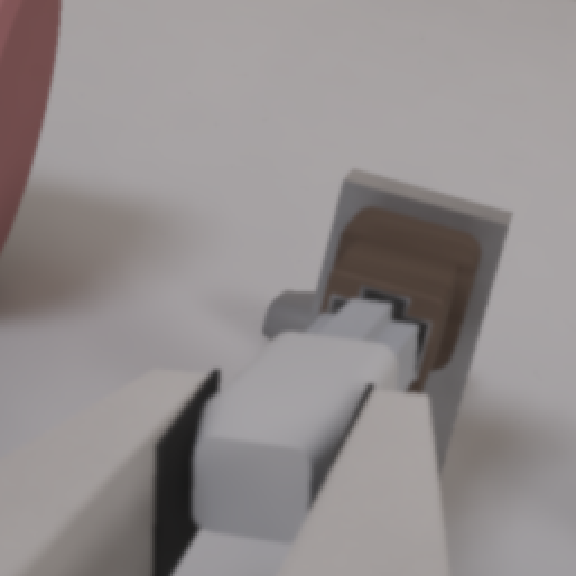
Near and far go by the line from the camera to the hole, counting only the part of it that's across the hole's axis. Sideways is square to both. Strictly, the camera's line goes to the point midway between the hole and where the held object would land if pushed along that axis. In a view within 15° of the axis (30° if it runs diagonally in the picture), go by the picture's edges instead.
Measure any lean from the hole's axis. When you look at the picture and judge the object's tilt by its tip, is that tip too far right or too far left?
The tip is too far right.

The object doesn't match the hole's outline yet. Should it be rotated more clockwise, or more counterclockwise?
It should be rotated more clockwise.
